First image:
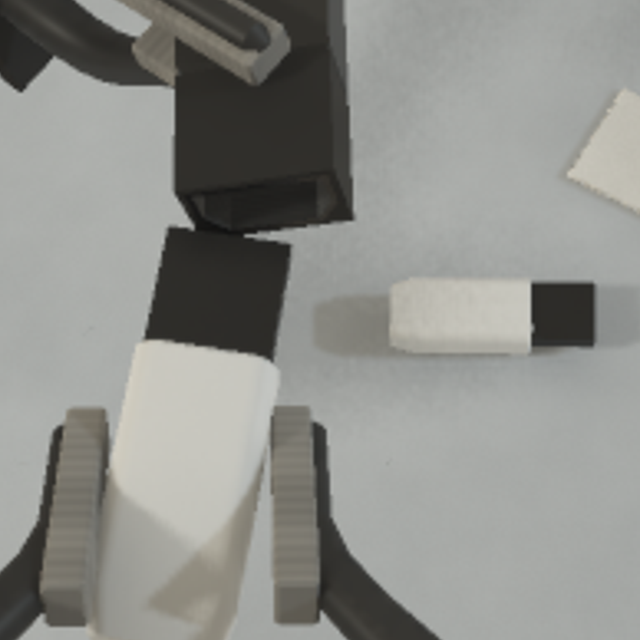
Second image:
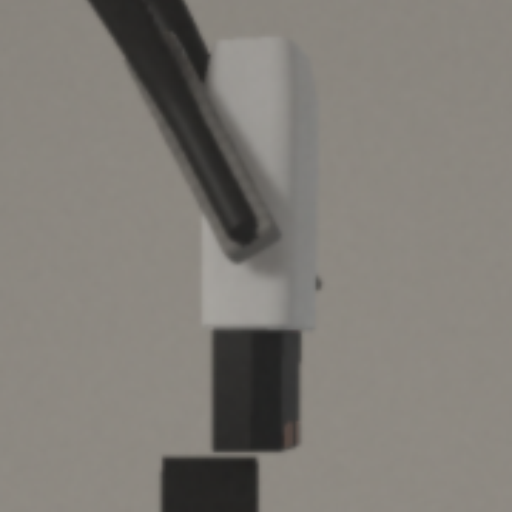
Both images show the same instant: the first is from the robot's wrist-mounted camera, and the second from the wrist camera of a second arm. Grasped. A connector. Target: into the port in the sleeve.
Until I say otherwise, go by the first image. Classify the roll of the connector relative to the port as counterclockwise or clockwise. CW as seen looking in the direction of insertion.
clockwise
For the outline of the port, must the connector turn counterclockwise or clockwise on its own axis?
counterclockwise
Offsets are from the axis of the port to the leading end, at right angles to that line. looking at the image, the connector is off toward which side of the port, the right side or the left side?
the left side
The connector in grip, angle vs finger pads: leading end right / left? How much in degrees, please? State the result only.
right, 10°
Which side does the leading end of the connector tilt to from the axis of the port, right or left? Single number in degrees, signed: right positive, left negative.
10
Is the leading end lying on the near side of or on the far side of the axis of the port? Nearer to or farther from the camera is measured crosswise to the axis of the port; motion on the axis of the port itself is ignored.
far side
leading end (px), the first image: (230, 248)
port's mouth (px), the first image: (265, 206)
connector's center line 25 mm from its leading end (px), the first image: (197, 420)
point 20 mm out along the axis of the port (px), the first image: (267, 345)
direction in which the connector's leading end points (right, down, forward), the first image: [0.17, -0.93, 0.34]
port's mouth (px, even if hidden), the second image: (213, 464)
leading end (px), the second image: (259, 448)
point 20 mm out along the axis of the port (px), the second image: (213, 333)
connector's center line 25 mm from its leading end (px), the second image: (261, 274)
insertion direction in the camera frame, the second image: [0.00, 1.00, -0.04]
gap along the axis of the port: 2 mm
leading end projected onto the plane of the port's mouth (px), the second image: (259, 459)
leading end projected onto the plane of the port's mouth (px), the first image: (230, 237)
